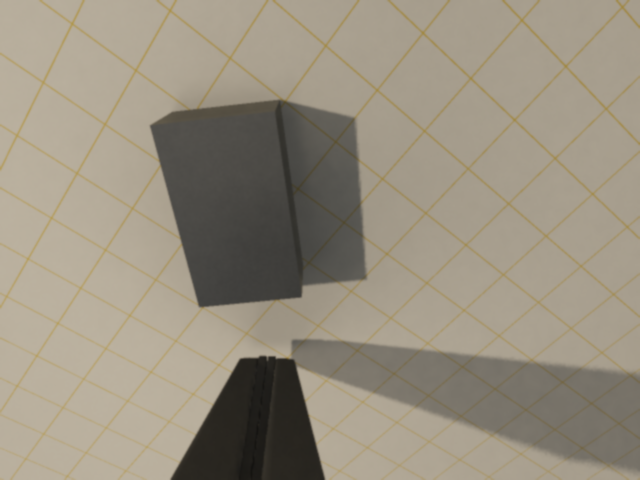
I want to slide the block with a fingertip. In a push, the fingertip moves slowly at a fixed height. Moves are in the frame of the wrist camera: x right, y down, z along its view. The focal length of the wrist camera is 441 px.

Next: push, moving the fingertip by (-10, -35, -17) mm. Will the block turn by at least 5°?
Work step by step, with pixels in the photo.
The push goes from (267, 368) to (218, 250).
In the photo, it goes mostly up.
The center of mass is at (238, 206). Projected to the push's height, it's at (236, 210).
The push's line passes left of the center of mass.
Pushing up, left of the center of mass, turns it clockwise.
Answer: Yes.
